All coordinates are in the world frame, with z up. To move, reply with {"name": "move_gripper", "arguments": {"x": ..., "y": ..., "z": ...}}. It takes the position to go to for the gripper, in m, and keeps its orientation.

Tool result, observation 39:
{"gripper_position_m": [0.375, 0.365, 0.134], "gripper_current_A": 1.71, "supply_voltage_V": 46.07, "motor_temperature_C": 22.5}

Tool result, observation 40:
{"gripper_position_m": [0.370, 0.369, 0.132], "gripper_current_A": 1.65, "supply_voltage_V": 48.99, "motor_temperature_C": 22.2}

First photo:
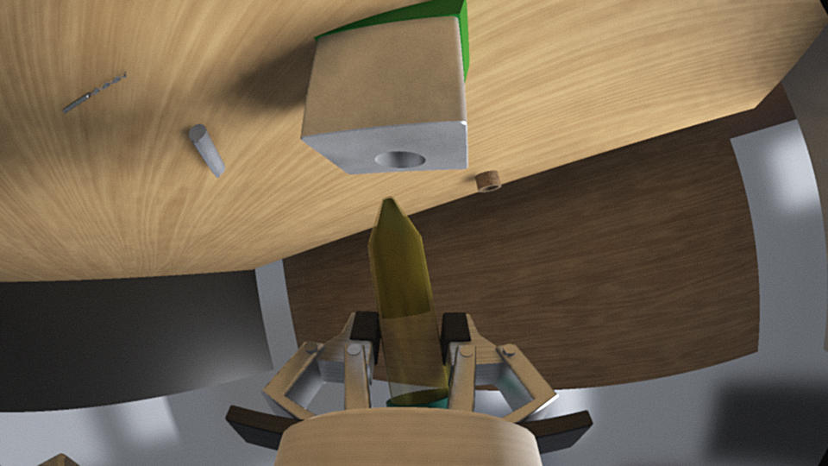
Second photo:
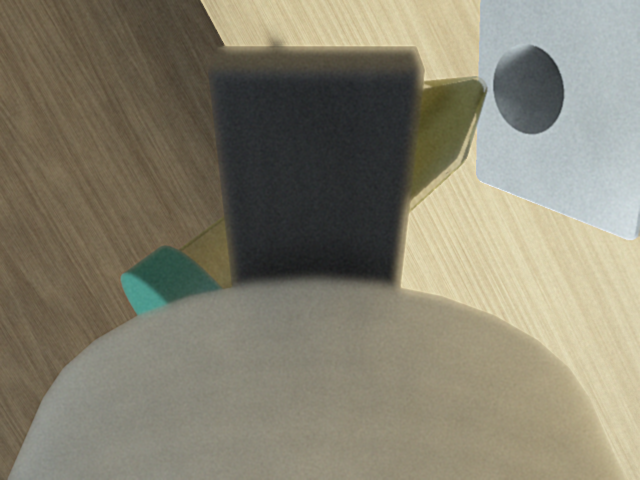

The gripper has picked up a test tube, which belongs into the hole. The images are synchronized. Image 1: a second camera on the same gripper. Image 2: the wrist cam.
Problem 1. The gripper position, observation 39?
[0.375, 0.365, 0.134]
